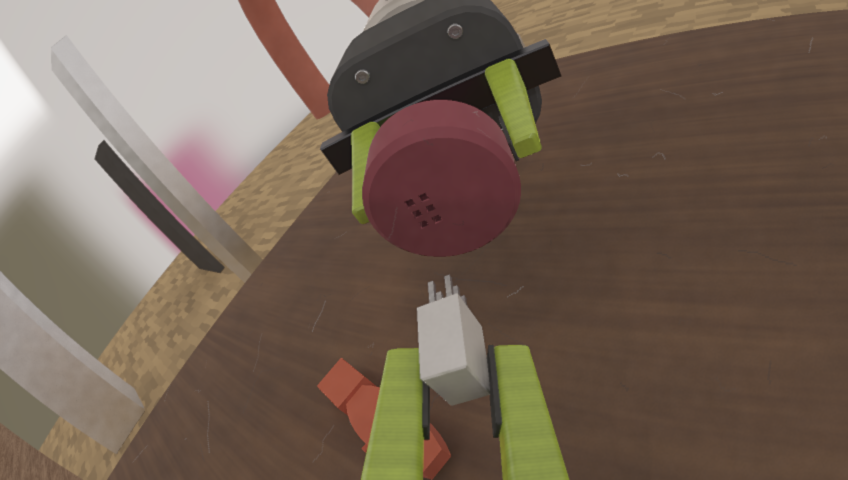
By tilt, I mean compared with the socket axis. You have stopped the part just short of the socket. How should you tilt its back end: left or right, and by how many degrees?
Left, 2°
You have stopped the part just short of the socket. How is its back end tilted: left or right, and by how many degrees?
Right, 2°
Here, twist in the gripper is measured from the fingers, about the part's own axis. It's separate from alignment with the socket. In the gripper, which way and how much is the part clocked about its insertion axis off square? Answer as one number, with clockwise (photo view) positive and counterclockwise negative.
-25°
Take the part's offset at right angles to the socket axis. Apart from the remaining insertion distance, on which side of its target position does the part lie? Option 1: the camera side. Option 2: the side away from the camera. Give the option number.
2
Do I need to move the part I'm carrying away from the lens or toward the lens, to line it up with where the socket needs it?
I need to move it toward the lens.
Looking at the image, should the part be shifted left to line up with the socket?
Yes
